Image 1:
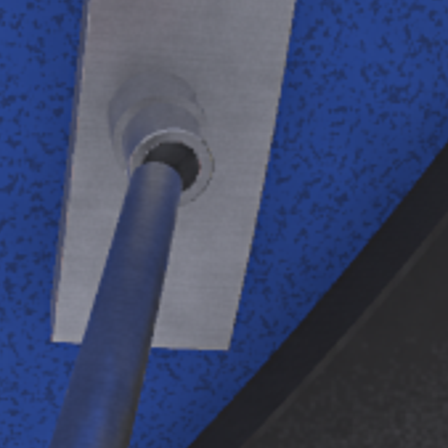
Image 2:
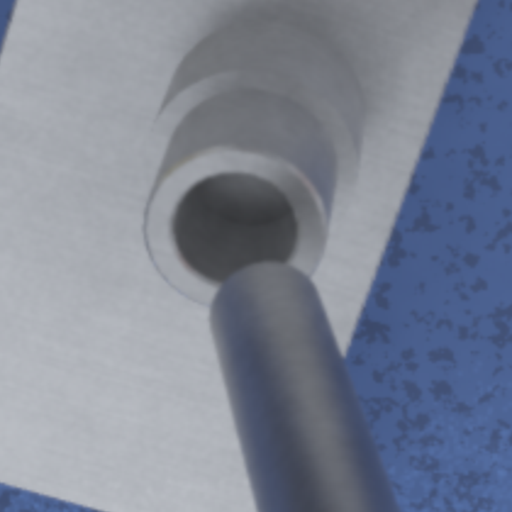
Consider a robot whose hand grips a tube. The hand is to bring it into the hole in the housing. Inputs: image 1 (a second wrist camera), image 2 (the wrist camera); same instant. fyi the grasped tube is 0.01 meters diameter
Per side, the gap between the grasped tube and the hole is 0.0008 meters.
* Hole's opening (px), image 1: [171, 169]
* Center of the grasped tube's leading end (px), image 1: [155, 185]
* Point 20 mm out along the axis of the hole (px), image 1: [185, 216]
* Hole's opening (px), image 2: [235, 231]
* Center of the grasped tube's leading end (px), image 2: [265, 313]
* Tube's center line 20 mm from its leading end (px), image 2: [300, 424]
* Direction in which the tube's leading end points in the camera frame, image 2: [-0.30, -0.28, 0.91]
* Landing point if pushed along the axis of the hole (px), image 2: [277, 258]
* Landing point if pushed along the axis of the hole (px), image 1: [149, 161]

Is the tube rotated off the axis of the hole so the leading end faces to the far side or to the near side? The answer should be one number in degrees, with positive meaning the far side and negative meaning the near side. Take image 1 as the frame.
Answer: -0.5

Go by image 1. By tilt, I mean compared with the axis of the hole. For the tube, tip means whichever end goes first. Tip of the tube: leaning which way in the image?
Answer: Right

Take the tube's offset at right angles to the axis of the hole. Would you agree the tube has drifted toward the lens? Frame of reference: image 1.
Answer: Yes

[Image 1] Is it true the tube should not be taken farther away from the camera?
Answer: No

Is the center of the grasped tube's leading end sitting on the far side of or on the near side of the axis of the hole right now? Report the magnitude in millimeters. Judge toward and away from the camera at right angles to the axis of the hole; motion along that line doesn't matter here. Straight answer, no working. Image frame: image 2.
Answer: 2 mm to the far side
